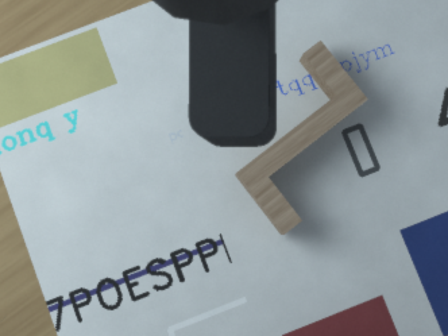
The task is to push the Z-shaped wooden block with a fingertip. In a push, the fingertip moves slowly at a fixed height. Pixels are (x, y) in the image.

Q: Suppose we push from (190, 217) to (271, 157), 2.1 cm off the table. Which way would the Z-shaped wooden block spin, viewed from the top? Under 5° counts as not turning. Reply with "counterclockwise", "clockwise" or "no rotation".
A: no rotation
